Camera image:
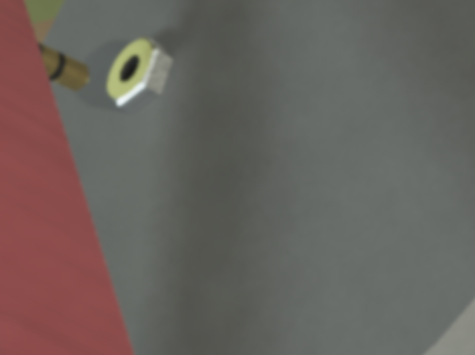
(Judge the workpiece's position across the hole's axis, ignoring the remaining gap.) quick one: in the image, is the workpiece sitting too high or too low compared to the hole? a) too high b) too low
b

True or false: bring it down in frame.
False

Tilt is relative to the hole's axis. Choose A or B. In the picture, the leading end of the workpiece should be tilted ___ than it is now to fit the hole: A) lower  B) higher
A

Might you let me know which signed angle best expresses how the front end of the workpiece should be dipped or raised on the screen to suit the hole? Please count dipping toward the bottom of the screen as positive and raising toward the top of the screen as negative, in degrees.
+5°

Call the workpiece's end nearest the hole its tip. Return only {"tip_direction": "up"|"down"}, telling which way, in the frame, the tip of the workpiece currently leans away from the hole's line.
{"tip_direction": "up"}

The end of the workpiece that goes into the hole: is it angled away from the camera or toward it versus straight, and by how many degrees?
Away from the camera, 9°

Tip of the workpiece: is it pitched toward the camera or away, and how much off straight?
Away, 9°

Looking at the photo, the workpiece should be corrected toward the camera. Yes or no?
No

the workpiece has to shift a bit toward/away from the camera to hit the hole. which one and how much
away, 4.5 mm
